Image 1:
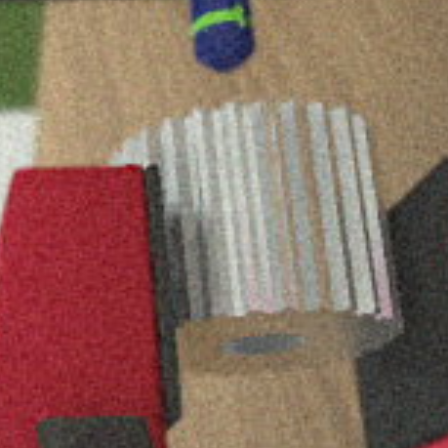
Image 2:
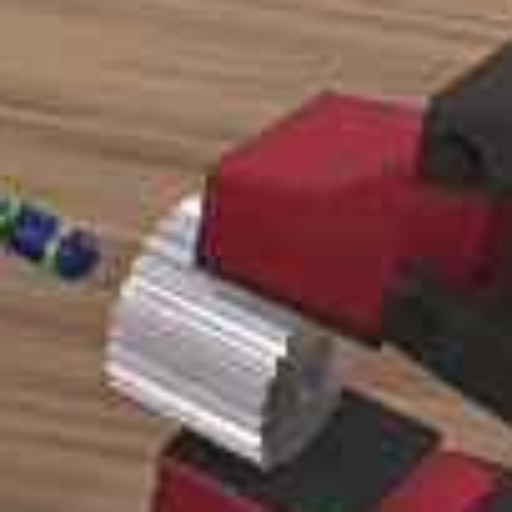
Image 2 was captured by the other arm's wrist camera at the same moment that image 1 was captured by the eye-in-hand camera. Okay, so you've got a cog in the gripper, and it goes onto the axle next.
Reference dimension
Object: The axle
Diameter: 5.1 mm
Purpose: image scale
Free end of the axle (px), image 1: (226, 65)
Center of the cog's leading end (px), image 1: (238, 154)
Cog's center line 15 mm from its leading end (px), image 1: (259, 332)
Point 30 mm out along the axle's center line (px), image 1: (266, 417)
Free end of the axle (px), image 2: (91, 262)
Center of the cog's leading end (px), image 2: (167, 293)
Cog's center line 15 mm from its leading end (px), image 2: (306, 361)
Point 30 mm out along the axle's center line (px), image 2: (368, 396)
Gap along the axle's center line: 8.4 mm
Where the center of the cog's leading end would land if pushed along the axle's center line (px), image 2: (95, 259)
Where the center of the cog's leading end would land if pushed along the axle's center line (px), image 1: (227, 61)
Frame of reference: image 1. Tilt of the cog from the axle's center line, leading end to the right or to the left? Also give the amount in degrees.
Left, 0.1 degrees
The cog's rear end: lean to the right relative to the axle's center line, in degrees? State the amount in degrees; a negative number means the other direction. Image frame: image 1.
0.1
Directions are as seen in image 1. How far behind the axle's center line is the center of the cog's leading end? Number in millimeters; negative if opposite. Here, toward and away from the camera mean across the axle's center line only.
-0.7
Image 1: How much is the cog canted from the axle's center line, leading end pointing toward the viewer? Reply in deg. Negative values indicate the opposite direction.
0.0
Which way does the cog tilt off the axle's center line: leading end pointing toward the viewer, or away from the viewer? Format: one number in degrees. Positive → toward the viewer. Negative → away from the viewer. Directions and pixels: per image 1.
0.0
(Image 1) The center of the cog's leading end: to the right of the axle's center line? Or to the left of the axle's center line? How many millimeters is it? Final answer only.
Right, 0.1 mm
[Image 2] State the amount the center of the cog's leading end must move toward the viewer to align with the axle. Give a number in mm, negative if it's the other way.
0.5
